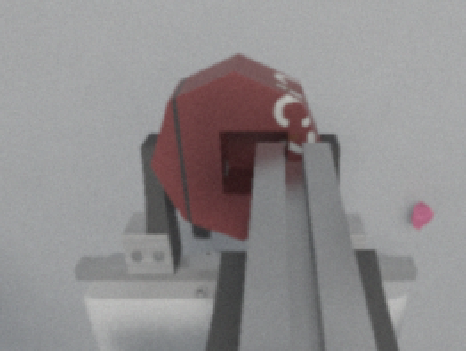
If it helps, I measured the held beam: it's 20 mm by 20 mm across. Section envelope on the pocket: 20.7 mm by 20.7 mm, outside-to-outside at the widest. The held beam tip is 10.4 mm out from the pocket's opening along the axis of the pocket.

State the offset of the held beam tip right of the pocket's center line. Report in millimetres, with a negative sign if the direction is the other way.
11.3

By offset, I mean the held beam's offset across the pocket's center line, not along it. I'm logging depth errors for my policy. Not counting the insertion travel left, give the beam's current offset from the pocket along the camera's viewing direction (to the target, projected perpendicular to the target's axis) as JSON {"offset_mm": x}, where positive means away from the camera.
{"offset_mm": -1.1}

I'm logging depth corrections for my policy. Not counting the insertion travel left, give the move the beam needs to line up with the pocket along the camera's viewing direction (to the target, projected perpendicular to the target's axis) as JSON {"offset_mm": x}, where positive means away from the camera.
{"offset_mm": 1.1}
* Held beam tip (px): (292, 176)
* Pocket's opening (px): (254, 164)
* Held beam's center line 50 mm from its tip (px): (298, 281)
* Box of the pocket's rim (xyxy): [218, 131, 288, 195]
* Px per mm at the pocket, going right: 3.3
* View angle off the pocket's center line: 24°
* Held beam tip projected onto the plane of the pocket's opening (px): (291, 161)
